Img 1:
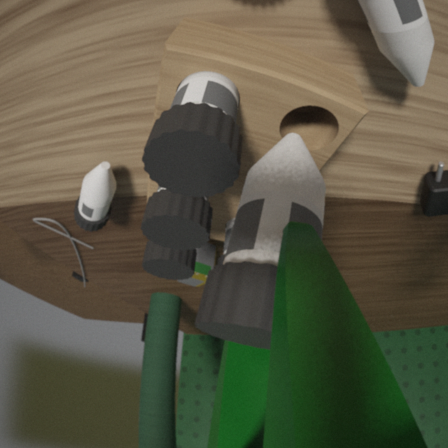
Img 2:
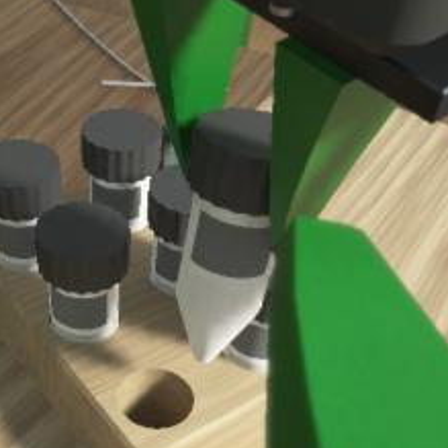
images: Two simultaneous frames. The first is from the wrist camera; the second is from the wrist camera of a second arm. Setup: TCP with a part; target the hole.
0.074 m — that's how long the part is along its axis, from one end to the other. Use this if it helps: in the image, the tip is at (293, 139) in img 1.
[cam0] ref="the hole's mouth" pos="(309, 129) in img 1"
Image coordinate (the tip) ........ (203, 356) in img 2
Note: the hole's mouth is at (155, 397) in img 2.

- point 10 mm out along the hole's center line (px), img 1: (311, 143)
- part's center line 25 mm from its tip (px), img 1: (285, 189)
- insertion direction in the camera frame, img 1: [0.04, -0.90, 0.43]
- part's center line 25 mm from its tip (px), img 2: (219, 293)
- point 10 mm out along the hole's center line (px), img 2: (157, 379)
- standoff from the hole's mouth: 20.6 mm
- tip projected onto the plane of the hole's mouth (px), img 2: (196, 395)
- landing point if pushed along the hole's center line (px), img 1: (290, 108)

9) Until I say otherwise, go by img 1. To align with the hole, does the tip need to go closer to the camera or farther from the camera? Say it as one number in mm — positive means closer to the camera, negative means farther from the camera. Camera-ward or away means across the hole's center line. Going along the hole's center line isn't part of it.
-12.6

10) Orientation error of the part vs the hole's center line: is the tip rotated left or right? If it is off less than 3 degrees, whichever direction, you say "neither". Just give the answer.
right

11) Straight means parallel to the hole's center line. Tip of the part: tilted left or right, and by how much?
Right by 8.9°
